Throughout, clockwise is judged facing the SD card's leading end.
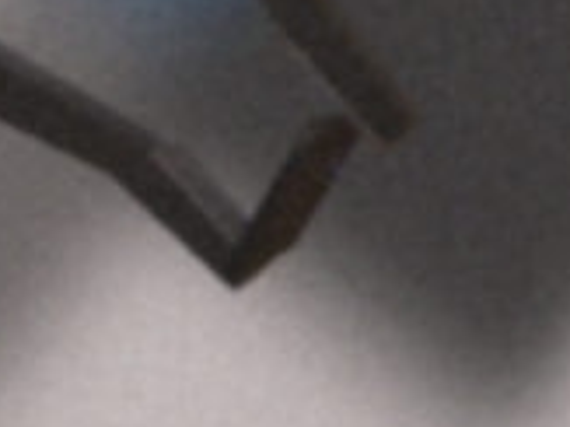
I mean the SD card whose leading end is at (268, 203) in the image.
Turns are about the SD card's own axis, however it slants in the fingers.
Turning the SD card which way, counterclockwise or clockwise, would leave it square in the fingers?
clockwise
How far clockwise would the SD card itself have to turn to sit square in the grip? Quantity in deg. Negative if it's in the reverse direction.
15
